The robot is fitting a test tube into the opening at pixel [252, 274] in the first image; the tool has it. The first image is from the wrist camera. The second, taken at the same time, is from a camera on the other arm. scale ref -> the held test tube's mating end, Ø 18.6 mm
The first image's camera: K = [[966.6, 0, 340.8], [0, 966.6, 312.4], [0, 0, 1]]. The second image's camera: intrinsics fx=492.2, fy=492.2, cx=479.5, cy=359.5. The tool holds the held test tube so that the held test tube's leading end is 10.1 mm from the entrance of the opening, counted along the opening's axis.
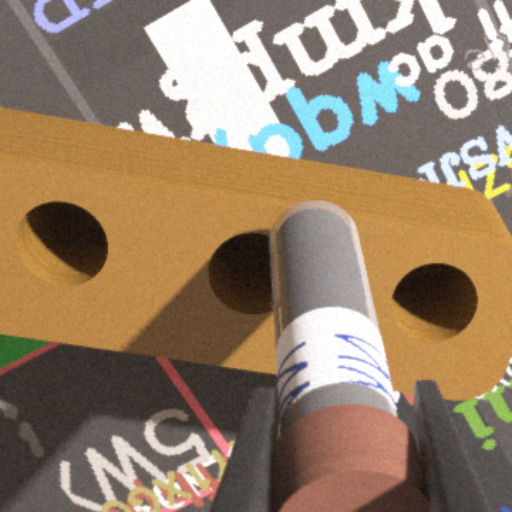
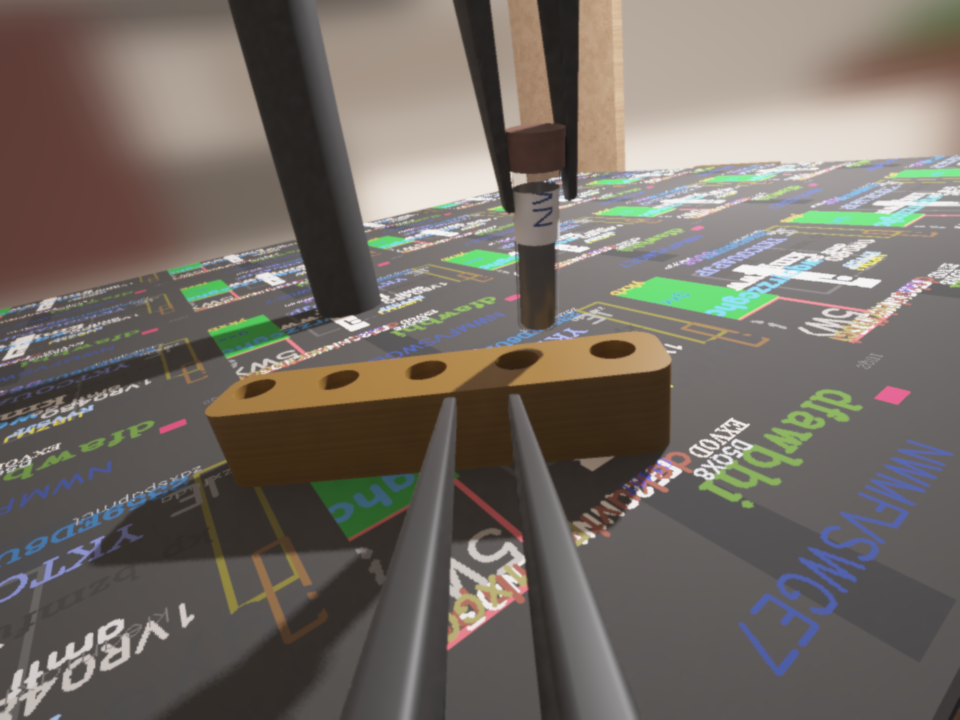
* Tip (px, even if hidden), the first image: [313, 238]
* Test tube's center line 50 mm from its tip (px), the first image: [333, 383]
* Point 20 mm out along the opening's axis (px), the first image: [248, 311]
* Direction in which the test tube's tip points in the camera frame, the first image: [-0.09, -0.55, 0.83]
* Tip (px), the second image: [537, 324]
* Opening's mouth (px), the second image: [516, 359]
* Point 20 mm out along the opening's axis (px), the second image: [511, 318]
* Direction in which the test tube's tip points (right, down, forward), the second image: [0.08, 0.84, 0.54]
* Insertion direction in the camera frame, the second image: [0.15, 0.90, 0.41]
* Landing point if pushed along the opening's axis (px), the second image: [540, 344]
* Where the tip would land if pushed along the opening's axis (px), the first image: [312, 221]
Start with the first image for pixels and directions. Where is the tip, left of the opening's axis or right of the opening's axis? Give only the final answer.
Right
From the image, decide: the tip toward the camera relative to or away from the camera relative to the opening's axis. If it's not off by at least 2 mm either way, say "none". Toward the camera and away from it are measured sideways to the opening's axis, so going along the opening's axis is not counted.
Toward
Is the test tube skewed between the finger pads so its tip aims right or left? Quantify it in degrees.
Left, 4°
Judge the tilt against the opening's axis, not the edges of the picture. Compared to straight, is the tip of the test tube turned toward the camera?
Yes
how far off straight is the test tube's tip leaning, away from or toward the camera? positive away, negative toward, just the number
-8°
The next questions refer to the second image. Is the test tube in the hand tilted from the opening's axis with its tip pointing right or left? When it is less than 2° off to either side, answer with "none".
Left
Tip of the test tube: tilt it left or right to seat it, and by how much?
Right by 4°
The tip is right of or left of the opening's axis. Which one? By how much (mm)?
Right, 11.5 mm
